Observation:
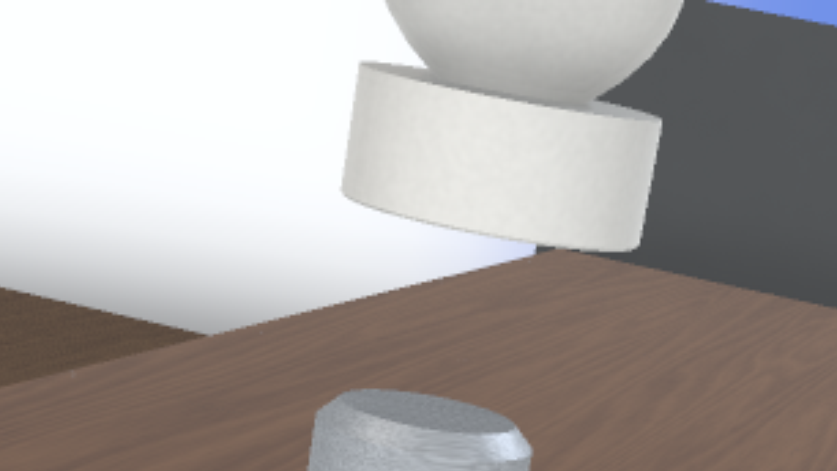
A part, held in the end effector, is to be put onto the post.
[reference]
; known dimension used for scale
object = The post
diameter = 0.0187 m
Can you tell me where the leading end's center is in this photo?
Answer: [490, 219]

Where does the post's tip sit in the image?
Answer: [428, 411]

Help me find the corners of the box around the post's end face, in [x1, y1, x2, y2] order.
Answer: [340, 389, 514, 434]

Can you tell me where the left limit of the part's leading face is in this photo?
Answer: [340, 192]

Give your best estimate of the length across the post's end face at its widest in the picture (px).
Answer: 177

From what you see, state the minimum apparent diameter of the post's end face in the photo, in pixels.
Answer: 34

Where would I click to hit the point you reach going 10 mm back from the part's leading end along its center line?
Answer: [510, 98]

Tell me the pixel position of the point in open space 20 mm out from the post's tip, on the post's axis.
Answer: [466, 174]

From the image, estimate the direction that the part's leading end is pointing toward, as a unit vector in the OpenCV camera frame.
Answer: [-0.18, 0.93, 0.32]

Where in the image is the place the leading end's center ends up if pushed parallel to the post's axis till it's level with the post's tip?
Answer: [458, 410]

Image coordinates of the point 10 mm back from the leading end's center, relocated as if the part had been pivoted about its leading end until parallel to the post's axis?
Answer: [510, 98]

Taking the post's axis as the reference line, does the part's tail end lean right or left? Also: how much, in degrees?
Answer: 0.0°

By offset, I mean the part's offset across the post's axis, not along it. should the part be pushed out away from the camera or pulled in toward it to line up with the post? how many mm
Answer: pulled in toward the camera, 3 mm

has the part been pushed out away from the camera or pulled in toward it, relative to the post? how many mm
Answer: pushed out away from the camera, 3 mm

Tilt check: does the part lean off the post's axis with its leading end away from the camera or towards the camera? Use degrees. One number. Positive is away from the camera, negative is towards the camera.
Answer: 0.0
